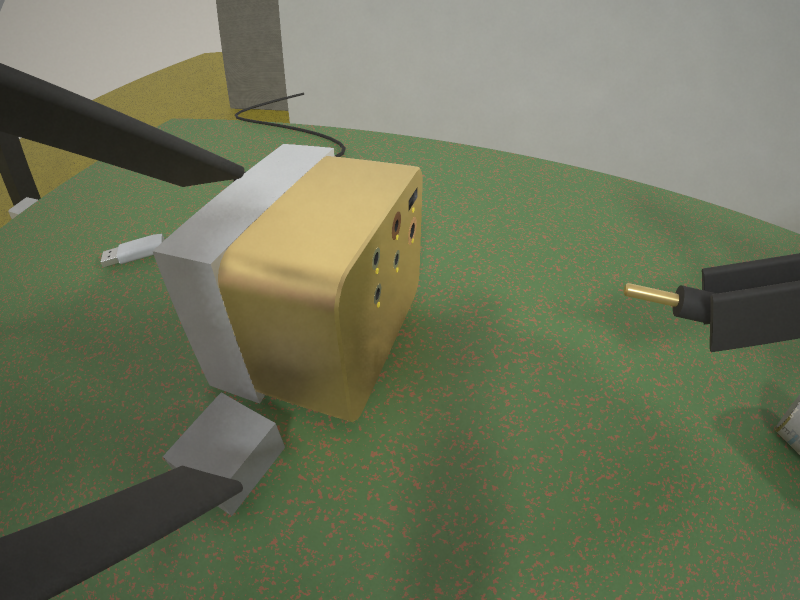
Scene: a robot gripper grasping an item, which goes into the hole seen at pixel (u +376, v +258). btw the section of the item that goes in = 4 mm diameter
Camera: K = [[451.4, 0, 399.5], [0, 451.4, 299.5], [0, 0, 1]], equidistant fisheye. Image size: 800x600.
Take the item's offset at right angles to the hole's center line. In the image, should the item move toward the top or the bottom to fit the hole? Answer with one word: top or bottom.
bottom

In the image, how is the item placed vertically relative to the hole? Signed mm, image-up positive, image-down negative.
+6.2 mm

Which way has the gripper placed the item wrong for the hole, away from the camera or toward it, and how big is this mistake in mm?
Toward the camera, 2.7 mm.
